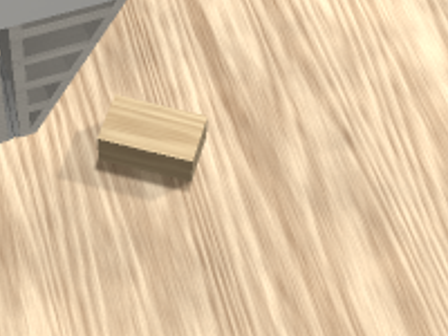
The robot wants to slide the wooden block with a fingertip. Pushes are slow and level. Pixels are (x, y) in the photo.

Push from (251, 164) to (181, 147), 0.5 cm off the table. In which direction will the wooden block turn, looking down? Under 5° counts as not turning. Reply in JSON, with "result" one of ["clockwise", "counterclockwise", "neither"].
{"result": "neither"}
